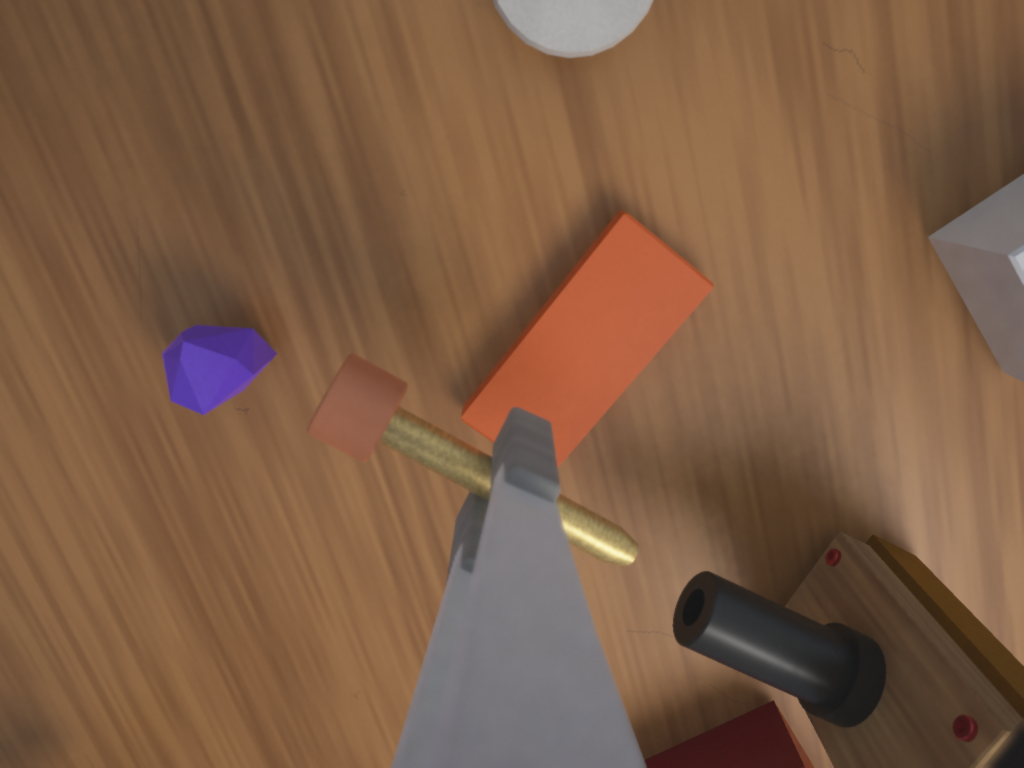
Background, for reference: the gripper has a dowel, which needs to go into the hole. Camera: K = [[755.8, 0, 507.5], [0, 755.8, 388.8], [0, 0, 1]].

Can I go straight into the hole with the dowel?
No. Swing the dowel's tail end 3.1° down in the image, pivoting on its tip. Move the dowel 4.5 mm down in the image and 9.5 mm farther from the camera. Then push it straight in.

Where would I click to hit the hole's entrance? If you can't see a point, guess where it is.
(693, 607)

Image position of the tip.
(631, 554)

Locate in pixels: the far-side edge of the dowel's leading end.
(626, 552)

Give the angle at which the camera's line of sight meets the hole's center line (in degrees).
63.4°

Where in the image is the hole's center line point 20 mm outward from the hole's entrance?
(612, 570)

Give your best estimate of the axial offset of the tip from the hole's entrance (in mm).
21.2 mm

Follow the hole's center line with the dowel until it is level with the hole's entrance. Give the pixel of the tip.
(721, 596)
